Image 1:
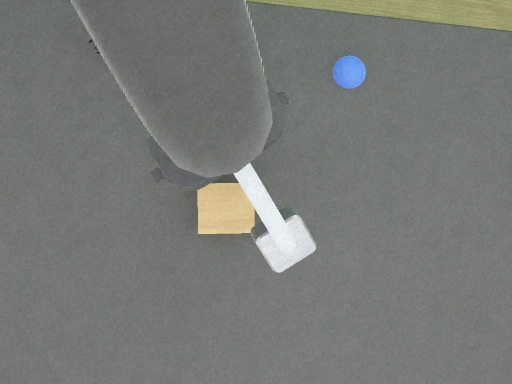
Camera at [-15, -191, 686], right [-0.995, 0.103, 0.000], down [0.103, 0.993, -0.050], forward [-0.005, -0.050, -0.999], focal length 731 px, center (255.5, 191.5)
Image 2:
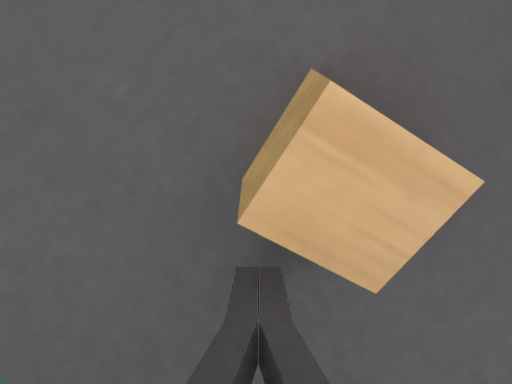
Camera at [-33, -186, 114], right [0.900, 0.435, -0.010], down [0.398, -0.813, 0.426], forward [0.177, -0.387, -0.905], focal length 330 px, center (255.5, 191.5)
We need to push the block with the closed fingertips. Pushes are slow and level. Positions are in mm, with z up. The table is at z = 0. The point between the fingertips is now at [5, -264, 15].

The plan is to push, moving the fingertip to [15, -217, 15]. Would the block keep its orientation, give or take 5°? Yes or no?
No
